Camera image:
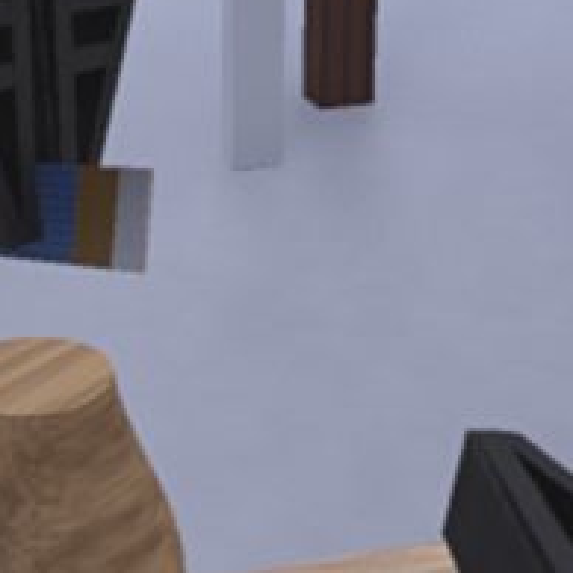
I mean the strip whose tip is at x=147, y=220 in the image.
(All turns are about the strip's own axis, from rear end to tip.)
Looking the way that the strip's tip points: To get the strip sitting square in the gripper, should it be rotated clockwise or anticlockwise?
Clockwise
